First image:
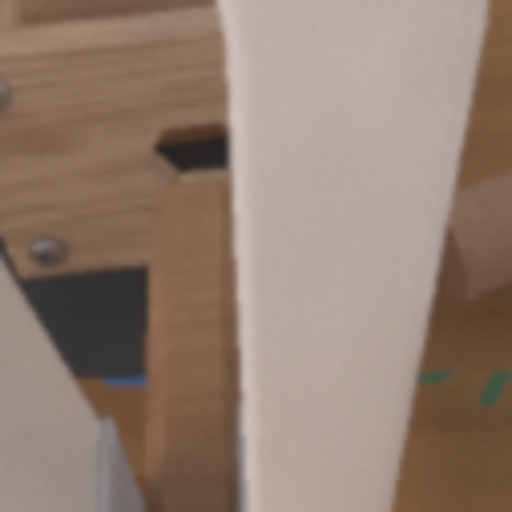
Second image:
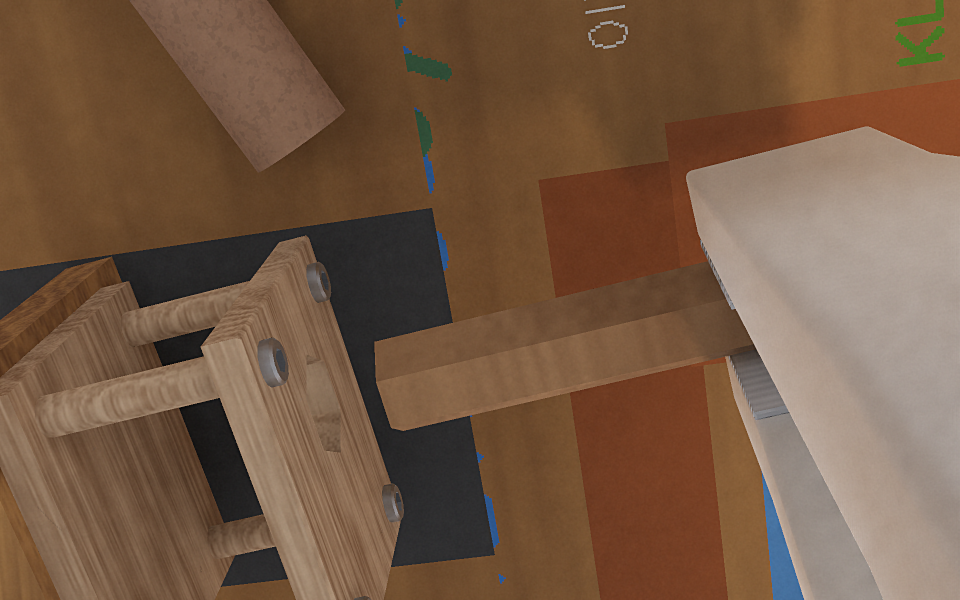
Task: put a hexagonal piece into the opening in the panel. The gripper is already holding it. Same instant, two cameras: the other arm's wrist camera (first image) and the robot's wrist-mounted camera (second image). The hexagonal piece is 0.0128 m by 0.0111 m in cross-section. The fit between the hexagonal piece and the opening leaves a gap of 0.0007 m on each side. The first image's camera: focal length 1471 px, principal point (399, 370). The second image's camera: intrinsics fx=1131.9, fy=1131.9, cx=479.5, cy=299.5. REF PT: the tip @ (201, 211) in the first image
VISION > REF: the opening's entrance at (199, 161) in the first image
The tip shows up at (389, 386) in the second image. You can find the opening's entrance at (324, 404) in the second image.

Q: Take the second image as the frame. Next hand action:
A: It's lined up and straight, so guide it straight in.

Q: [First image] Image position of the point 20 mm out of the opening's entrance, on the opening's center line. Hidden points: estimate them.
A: (200, 279)

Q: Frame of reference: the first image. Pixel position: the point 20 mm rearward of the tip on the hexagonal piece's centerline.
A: (202, 337)

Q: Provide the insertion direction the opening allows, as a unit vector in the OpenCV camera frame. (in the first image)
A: [-0.08, -0.80, 0.60]

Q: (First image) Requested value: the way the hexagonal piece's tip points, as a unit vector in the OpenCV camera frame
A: [-0.08, -0.80, 0.60]

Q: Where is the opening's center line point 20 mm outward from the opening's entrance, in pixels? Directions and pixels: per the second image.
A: (473, 369)

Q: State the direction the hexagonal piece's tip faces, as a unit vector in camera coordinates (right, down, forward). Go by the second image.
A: [-0.96, 0.23, 0.13]

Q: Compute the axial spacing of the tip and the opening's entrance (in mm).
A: 8.9

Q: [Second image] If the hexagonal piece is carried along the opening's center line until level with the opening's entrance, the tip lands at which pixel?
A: (323, 402)

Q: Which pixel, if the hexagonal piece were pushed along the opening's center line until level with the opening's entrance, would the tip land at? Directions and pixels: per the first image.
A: (201, 161)
